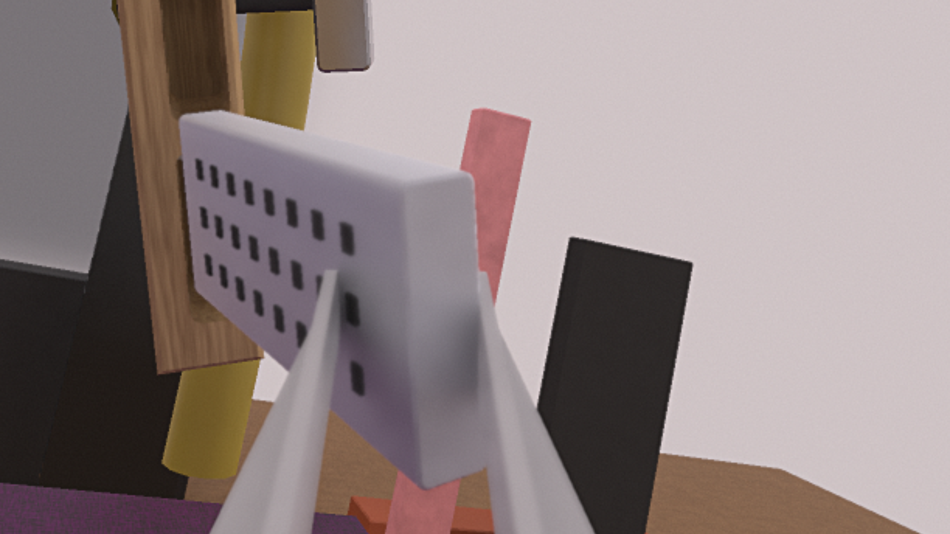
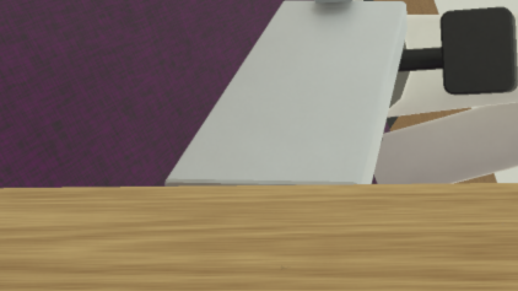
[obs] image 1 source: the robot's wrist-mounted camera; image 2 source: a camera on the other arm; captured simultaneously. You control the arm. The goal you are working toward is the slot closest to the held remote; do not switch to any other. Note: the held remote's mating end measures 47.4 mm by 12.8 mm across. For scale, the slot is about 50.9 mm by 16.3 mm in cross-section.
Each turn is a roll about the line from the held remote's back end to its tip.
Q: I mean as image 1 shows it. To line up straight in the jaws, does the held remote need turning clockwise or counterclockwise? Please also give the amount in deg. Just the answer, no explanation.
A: clockwise, 4.7°
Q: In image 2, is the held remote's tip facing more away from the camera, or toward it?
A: toward
